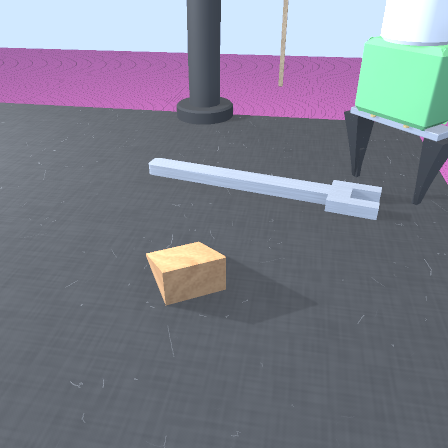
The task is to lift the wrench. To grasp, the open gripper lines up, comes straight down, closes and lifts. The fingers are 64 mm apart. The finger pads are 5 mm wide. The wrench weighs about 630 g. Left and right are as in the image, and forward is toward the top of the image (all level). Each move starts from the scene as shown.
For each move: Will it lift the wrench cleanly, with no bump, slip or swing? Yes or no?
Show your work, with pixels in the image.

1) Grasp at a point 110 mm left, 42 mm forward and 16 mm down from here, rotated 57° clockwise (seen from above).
Open fingertips: [255, 198] and [275, 172]
Their height above the table: 9 mm
Way in: clear.
The fingers overlap it by 4 mm from their tips.
Width at the pads: 21 mm
Once gripped, the pads press on it head-on.
Weight: about 630 g
Center of mass: [266, 184], 3 mm horizontally from the middle of where it's gripped
The pads can hold that.
Answer: Yes

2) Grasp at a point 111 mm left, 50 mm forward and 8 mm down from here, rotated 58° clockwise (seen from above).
Open fingertips: [253, 187] and [273, 163]
Their height above the table: 17 mm
Way in: clear.
Between the pads: nothing. They close 4 mm short of it.
Answer: No

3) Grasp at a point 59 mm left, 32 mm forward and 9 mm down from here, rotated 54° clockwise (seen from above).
Open fingertips: [310, 196] and [320, 170]
Their height above the table: 16 mm
Way in: clear.
Between the pads: nothing. They close 3 mm short of it.
Answer: No

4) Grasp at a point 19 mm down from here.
Open fingertips: [355, 193] and [408, 220]
Their height above the table: 6 mm
Way in: a finger hits the wrench at [353, 188].
Answer: No

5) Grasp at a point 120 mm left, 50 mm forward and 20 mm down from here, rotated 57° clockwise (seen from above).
Open fingertips: [245, 197] and [265, 172]
Their height above the table: 5 mm
Way in: clear.
The fingers overlap it by 8 mm from their tips.
Width at the pads: 21 mm
Once gripped, the pads press on it head-on.
Weight: about 630 g
Center of mass: [266, 184], 11 mm horizontally from the middle of where it's gripped
The pads can hold that.
Answer: Yes

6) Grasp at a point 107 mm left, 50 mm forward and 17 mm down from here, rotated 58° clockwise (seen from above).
Open fingertips: [256, 194] and [276, 170]
Their height above the table: 8 mm
Way in: clear.
The fingers overlap it by 5 mm from their tips.
Width at the pads: 21 mm
Once gripped, the pads press on it head-on.
Weight: about 630 g
Center of mass: [266, 184], 2 mm horizontally from the middle of where it's gripped
The pads can hold that.
Answer: Yes
